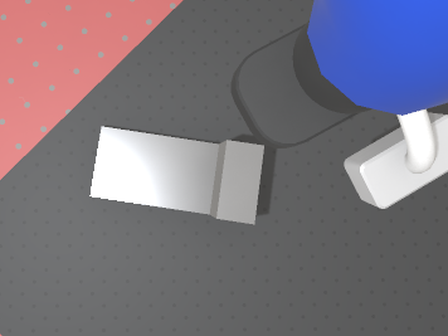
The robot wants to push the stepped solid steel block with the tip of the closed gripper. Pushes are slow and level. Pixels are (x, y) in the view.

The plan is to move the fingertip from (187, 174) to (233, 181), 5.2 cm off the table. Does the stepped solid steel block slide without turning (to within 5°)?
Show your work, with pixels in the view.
In the view, it goes mostly right.
The center of mass is at (197, 176).
The push's line passes through the center of mass.
Pushing right, through the center of mass, slides it with almost no turn.
Answer: Yes
